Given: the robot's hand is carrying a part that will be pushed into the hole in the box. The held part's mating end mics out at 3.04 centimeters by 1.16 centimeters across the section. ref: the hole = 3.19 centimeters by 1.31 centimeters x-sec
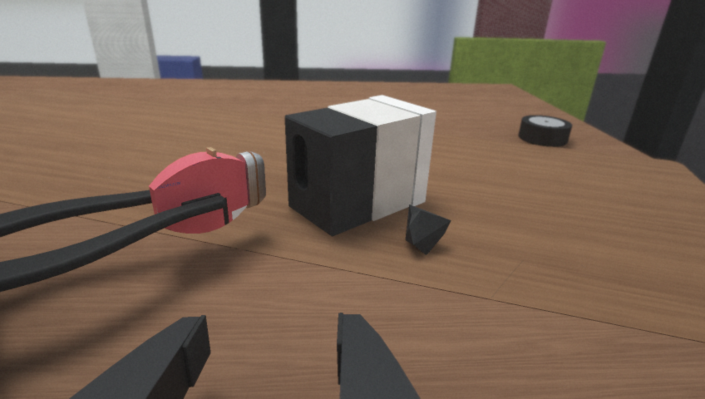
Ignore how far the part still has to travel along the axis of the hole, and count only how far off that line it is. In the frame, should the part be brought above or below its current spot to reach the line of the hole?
Above
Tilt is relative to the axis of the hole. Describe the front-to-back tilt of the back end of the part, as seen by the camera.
Leaning toward the camera
